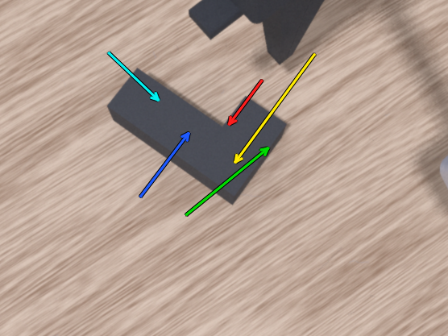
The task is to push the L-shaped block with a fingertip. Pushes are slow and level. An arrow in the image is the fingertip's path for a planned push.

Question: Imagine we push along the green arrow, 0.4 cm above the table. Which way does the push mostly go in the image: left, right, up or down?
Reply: right

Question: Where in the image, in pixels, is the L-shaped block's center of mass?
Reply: (199, 136)

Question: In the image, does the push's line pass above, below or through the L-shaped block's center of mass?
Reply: Below it

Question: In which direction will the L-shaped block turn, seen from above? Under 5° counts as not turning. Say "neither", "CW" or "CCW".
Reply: CCW
